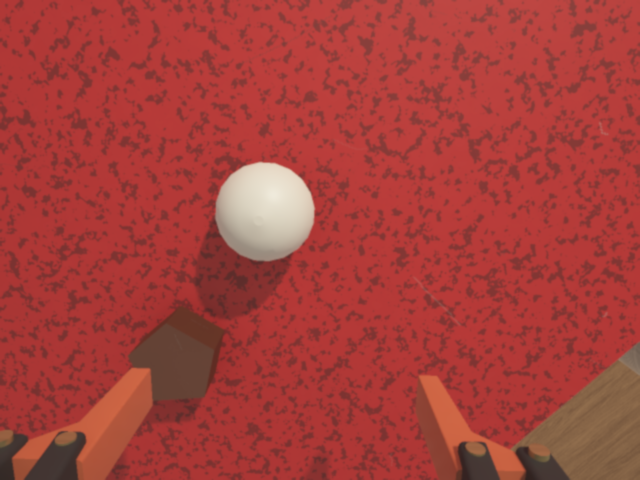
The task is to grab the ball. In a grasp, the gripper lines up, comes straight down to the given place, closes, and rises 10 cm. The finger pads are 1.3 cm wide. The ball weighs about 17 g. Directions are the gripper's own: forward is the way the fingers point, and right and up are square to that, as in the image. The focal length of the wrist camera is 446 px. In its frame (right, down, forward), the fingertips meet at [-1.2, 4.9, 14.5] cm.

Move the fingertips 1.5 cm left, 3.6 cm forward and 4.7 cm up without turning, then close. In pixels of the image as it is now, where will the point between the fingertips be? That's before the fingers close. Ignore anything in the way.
[254, 225]

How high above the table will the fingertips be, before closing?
2.2 cm

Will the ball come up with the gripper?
Yes

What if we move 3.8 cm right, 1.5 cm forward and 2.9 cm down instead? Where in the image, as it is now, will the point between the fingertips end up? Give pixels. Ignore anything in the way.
[388, 443]

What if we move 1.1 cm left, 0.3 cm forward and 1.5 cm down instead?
[250, 426]

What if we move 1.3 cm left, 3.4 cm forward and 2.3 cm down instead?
[257, 394]

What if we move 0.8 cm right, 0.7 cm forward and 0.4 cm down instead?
[310, 390]

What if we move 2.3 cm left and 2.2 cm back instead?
[193, 431]
